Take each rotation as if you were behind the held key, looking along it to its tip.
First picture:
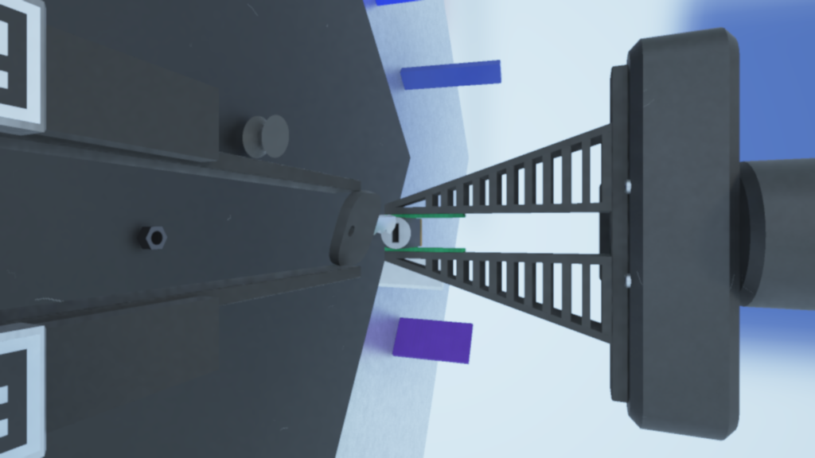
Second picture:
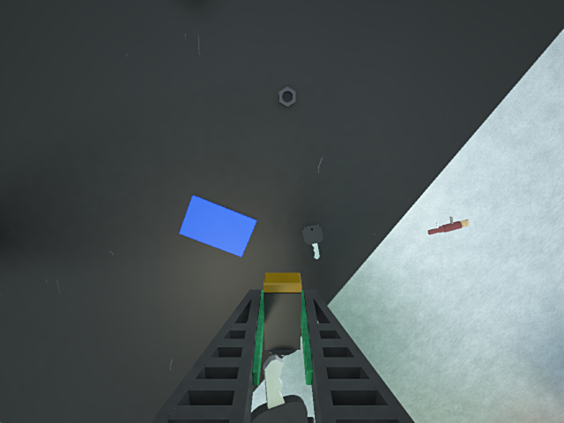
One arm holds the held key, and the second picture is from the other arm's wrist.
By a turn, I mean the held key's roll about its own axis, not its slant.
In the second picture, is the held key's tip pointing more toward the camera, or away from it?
toward
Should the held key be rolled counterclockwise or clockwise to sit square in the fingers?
counterclockwise
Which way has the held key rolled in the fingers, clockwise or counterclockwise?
clockwise
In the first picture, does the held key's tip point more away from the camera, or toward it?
away
